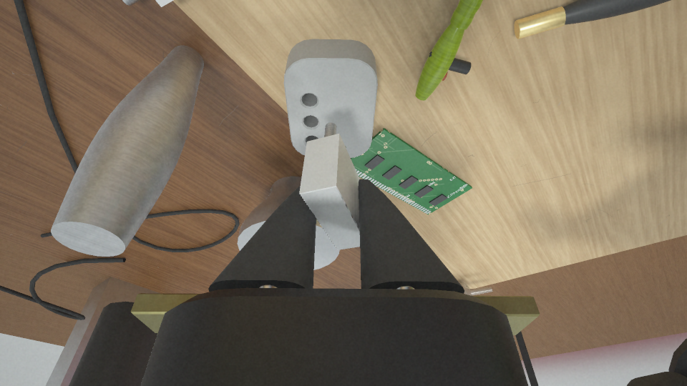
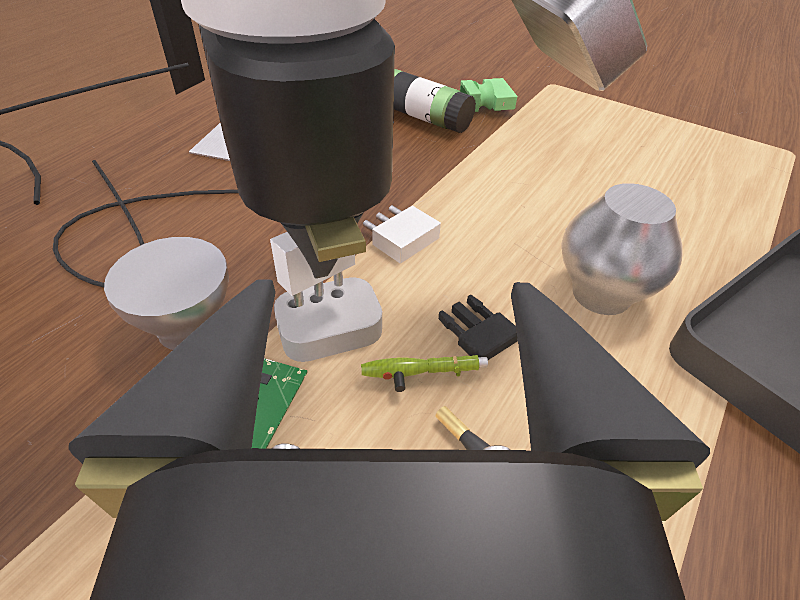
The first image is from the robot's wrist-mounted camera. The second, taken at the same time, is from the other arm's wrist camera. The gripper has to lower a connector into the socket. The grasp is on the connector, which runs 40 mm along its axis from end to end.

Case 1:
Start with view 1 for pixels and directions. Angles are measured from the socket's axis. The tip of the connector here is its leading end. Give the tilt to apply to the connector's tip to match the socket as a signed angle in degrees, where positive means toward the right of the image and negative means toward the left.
-2°
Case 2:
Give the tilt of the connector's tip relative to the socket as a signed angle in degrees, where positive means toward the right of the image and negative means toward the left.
+2°
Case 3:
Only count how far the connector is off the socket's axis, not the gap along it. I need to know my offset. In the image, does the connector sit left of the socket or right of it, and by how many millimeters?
Right of it, 14 mm
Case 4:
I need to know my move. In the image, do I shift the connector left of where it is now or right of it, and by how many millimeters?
Left of it, 14 mm
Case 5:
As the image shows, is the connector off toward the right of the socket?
Yes
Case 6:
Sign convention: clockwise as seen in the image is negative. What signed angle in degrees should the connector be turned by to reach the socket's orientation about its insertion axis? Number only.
-20
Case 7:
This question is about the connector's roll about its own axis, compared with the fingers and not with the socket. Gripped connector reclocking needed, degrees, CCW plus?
-20°
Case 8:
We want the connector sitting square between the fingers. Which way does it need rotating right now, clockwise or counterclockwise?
It needs rotating clockwise, by 20°.
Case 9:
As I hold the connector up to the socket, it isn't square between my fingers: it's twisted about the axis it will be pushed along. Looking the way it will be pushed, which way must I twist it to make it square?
Clockwise
